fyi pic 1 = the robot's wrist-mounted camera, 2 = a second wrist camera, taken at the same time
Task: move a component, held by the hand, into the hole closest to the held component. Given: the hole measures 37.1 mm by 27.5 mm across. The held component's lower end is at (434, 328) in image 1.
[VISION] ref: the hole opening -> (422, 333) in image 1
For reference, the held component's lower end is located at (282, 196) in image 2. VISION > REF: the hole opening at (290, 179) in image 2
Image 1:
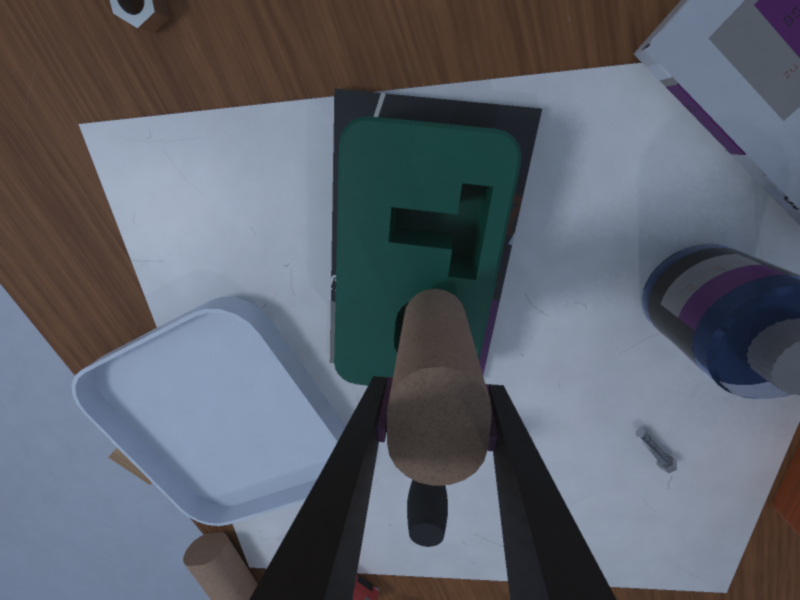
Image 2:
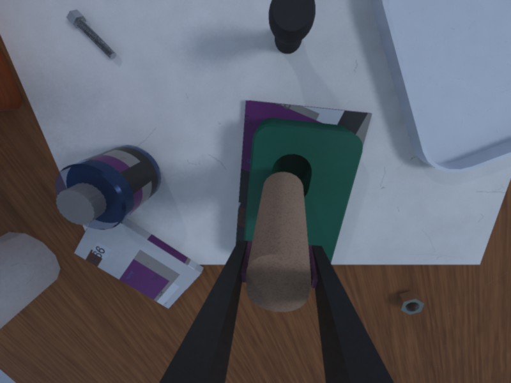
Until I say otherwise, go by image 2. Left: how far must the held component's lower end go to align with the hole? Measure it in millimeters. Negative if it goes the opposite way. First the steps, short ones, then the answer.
Leading end at (282, 196), hole at (290, 179)
Gap along the axis ≈ 9.6 mm
Pushed straight in, it lands at (282, 190)
Its miss has a component of 8.5 px left
Scale that way ≈ 1.43 px/mm
Offset = 8.5 / 1.43 = 5.9 mm
So: -5.9

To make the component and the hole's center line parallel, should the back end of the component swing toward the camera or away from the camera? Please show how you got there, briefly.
If it were straight, the component would be seen about 25° from end-on
It's seen about 32° from end-on
Its back end leans 32 - 25 = 7° away from the camera, so its leading end points toward the camera
So: toward

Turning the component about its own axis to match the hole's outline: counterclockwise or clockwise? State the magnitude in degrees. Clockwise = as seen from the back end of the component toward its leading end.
5 degrees clockwise

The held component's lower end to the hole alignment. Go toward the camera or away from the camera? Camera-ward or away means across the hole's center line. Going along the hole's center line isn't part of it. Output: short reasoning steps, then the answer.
Image 2: leading end at (282, 196), hole at (290, 179)
Image 1: leading end at (434, 328), hole at (422, 333)
Let g be the gap along the axis, d the offset away from image 2's camera, and s the offset to the right in image 2
s ≈ -6.0 mm
In image 2 it looks 10.5 mm out along the axis: 0.36 g + 0.93 d + 0.05 s = 10.5
In image 1 it looks -2.9 mm out along the axis: 0.49 g - 0.86 d + 0.13 s = -2.9
Solving: g = 9.6 mm, d = 7.9 mm
So: toward
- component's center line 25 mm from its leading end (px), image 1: (435, 352)
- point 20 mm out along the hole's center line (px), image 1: (420, 356)
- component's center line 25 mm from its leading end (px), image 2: (281, 218)
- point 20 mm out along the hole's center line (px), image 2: (291, 191)
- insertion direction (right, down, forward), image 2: [0.10, -0.40, 0.91]
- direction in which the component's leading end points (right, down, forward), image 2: [0.12, -0.51, 0.85]
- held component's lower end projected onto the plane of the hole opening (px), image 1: (434, 318)

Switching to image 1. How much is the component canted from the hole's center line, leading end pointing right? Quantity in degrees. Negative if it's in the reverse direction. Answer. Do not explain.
-1
